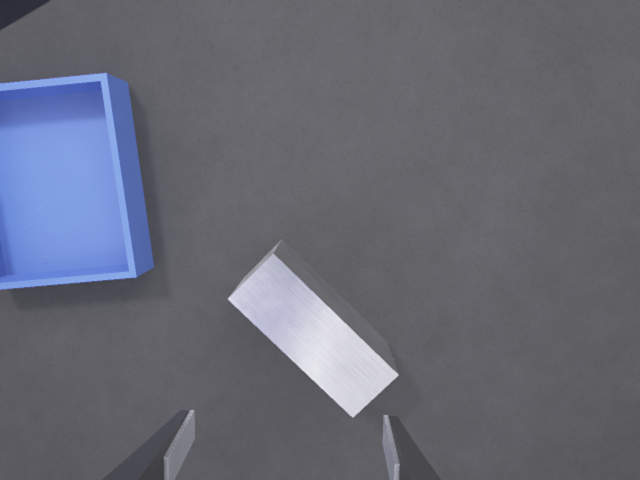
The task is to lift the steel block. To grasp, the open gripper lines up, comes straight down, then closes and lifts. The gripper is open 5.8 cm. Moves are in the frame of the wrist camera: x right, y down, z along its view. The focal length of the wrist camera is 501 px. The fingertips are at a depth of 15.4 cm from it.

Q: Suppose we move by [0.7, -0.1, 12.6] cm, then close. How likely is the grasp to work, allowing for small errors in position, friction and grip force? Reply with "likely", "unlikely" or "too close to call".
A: unlikely

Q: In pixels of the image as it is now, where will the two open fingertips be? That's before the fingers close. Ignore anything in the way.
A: [263, 340] and [367, 343]
